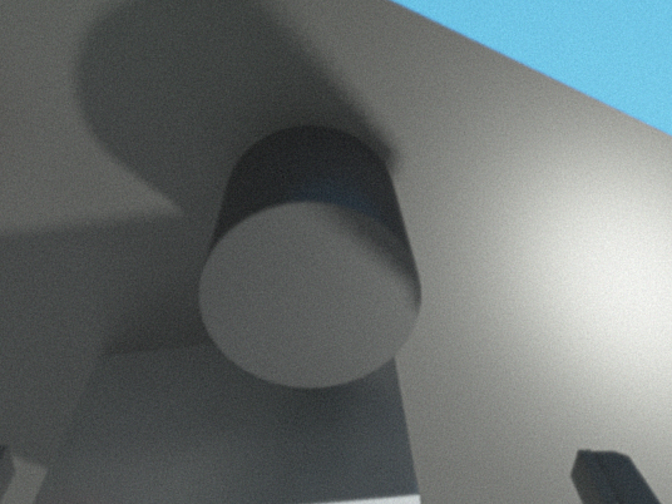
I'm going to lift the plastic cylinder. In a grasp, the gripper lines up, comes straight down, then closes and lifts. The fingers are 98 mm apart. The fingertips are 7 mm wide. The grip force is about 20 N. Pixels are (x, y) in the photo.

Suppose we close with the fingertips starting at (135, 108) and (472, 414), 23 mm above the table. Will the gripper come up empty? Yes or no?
No
